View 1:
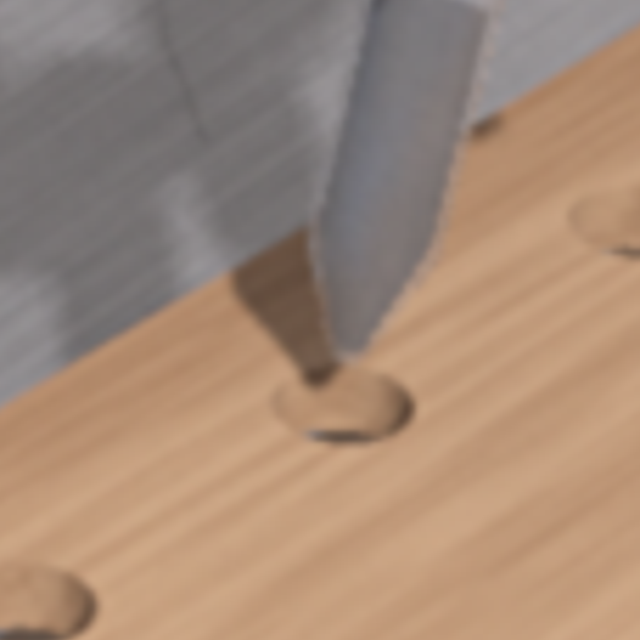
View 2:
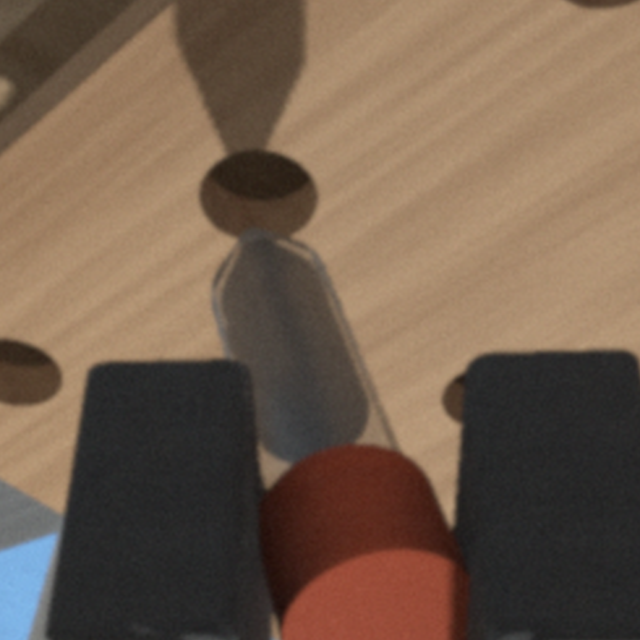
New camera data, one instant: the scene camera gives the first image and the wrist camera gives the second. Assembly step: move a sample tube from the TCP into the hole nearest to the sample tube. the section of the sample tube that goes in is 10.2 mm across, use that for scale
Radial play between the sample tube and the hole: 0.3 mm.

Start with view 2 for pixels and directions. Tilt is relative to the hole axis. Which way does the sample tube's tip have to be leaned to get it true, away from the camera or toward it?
Toward

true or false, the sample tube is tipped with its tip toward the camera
false

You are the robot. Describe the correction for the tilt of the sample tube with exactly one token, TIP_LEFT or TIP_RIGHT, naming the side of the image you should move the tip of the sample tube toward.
TIP_RIGHT

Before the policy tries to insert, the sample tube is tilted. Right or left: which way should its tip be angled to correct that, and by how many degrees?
Right, 10.7 degrees

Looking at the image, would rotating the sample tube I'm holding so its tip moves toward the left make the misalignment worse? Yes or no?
Yes

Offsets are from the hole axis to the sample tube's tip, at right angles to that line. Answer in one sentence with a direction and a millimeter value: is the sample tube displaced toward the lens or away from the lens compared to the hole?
It is displaced 0.8 mm away from the lens.

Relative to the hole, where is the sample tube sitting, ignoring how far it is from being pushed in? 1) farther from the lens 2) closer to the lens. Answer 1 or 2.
1
